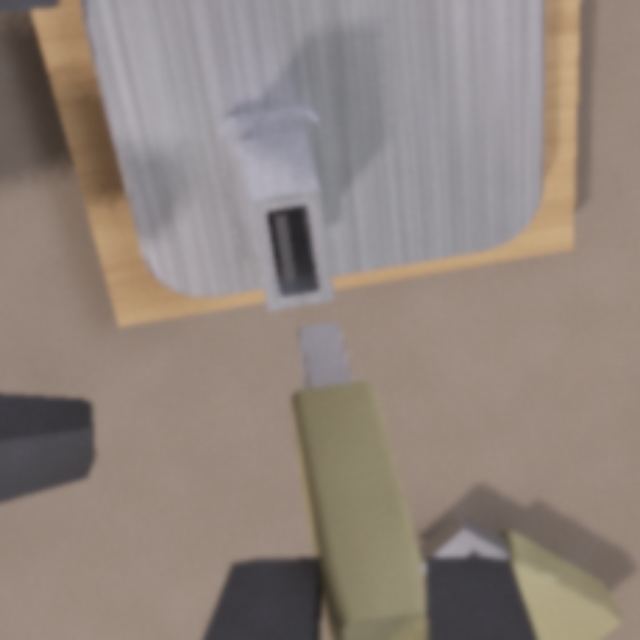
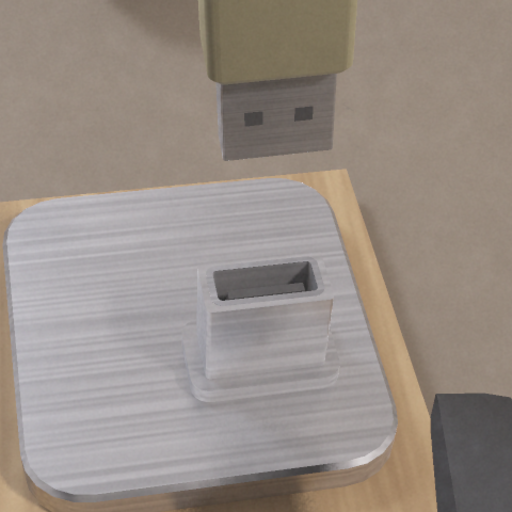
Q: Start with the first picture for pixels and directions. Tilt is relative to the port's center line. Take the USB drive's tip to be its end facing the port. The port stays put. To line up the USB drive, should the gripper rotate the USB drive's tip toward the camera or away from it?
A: Rotate the tip 3° toward the camera.
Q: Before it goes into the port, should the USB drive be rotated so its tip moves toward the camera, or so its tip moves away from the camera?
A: It should be rotated so its tip moves toward the camera.
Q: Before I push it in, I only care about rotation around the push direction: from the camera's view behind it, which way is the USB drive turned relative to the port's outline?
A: Clockwise
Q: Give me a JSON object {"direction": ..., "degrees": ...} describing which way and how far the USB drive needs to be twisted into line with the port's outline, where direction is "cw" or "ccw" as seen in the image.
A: {"direction": "ccw", "degrees": 2}
